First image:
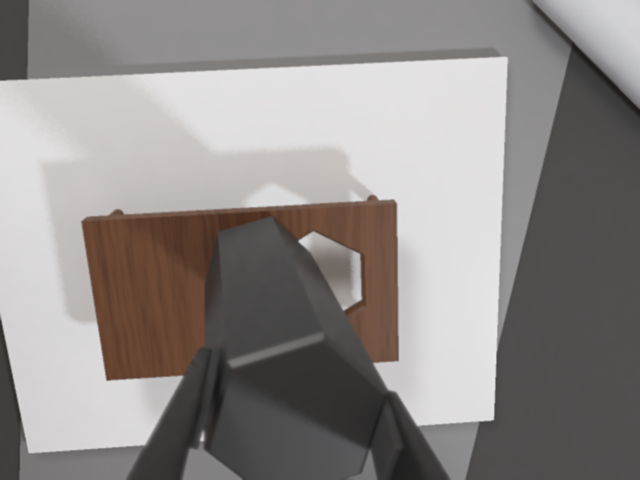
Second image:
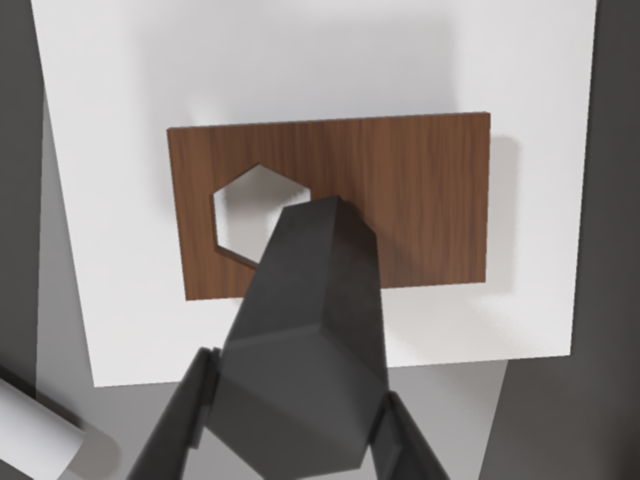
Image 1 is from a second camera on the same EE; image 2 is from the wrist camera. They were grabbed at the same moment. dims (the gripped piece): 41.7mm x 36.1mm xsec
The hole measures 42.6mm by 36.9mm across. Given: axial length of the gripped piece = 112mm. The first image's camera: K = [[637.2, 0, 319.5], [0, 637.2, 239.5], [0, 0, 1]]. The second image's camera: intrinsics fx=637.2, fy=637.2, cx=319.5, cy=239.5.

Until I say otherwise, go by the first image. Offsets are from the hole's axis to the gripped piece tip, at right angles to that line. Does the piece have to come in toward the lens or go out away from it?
out
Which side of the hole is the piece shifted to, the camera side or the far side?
The camera side, 9 mm.
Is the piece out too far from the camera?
No
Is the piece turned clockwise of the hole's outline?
Yes.
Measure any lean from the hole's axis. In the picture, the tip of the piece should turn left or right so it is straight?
right
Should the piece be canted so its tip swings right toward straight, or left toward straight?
Right
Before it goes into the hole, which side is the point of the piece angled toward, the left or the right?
It's angled toward the left.
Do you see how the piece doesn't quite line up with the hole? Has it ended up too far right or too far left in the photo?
It's ended up too far left.
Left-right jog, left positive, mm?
-22 mm
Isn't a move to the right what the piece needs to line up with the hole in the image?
Yes
